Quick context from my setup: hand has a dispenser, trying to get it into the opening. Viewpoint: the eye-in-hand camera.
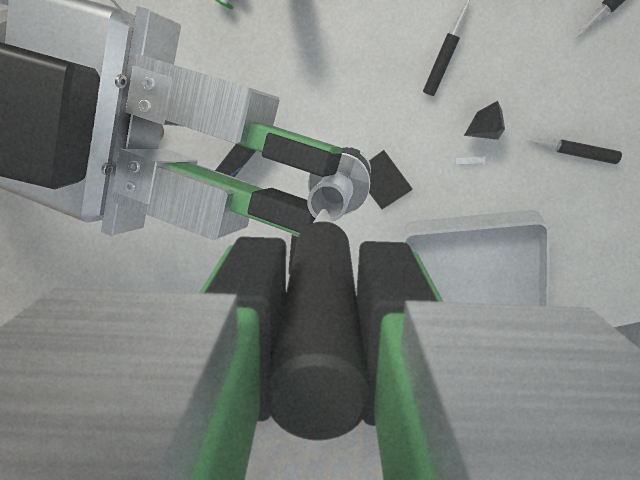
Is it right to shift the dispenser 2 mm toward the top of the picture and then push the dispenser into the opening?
No. Tilt the dispenser's rear end 6 degrees left and 5 degrees toward the top of the picture, pivoting on its leading end. Then make that move, and slide it straight in.
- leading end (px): (324, 212)
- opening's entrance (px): (327, 202)
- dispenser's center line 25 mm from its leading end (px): (323, 237)
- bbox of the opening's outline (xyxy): [311, 186, 343, 218]
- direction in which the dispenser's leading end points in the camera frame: [0.02, -0.33, 0.95]

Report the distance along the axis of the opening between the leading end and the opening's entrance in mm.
Hard to tell from nearly end-on: roughly 0 to 14 mm. A side view would settle it.
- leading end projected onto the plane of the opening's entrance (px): (327, 207)
